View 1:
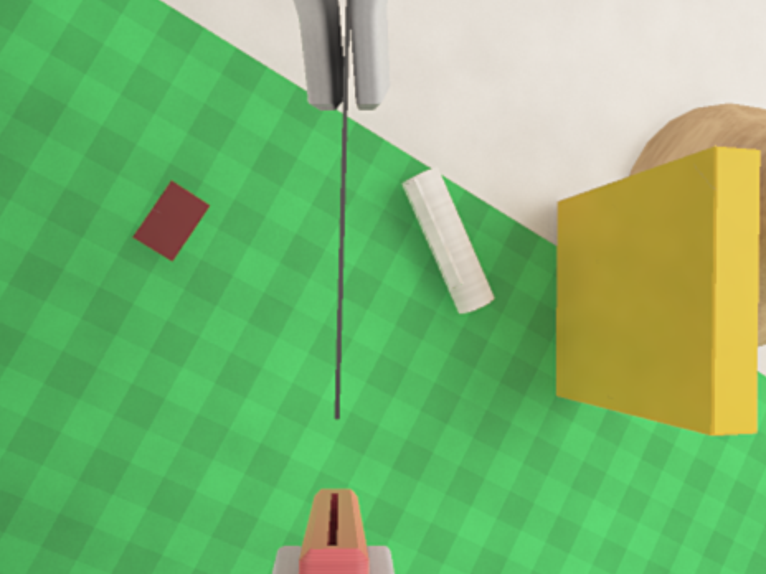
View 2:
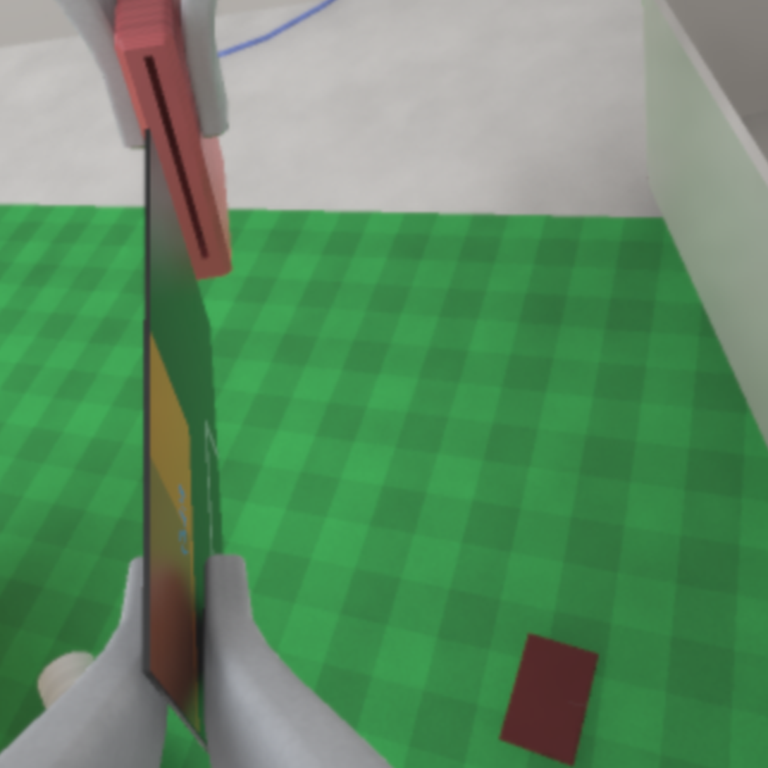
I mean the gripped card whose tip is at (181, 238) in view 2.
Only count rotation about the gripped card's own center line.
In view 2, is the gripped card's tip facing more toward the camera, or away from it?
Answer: away

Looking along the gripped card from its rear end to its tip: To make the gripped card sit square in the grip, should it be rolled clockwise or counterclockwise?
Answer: clockwise
